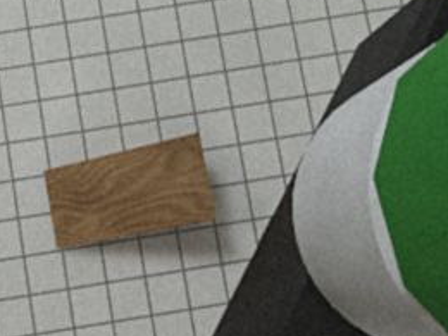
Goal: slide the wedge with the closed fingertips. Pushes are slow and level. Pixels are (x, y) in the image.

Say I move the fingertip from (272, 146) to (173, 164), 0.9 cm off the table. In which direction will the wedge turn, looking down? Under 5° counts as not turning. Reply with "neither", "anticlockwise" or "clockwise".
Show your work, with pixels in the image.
In the image, it goes mostly left.
The center of mass is at (145, 190).
The push's line passes above the center of mass.
Pushing left, above the center of mass, turns it counterclockwise.
Answer: anticlockwise
